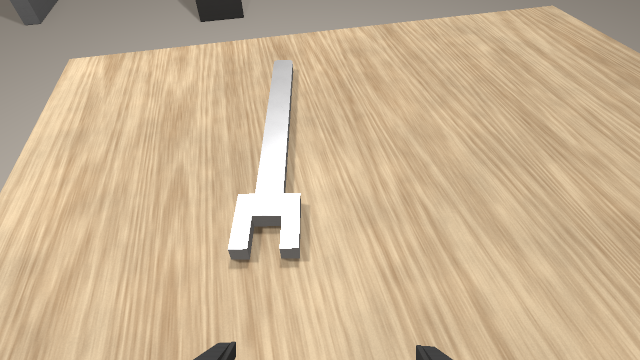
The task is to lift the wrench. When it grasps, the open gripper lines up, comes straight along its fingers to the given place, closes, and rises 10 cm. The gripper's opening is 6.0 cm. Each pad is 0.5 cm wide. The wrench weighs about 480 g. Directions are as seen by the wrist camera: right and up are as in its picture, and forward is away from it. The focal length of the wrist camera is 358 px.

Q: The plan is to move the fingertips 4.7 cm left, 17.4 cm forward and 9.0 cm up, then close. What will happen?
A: It's held firmly, and lifts cleanly.

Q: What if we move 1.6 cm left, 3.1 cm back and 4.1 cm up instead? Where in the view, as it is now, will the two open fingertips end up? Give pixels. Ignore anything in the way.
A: (142, 241) and (383, 244)

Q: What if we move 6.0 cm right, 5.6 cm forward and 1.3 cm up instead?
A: (385, 268) and (508, 270)

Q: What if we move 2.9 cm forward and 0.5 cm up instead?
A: (252, 304) and (397, 306)

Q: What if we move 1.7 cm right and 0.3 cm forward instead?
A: (288, 344) and (464, 347)

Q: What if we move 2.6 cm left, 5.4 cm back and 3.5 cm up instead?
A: (25, 295) and (349, 300)
